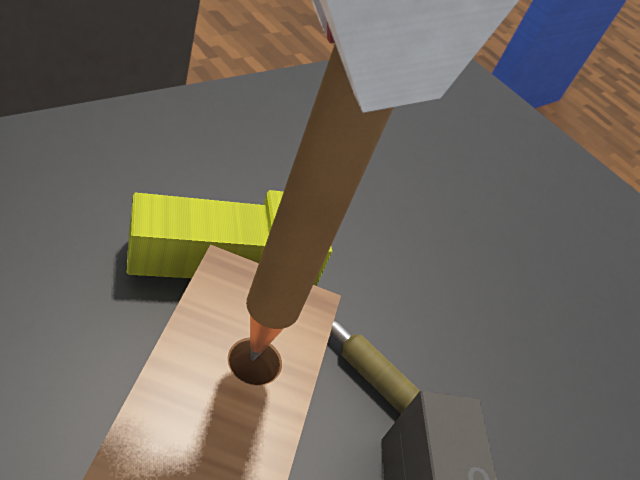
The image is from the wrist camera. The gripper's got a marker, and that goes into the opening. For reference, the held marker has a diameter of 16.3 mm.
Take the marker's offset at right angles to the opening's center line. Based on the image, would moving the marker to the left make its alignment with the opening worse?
Yes
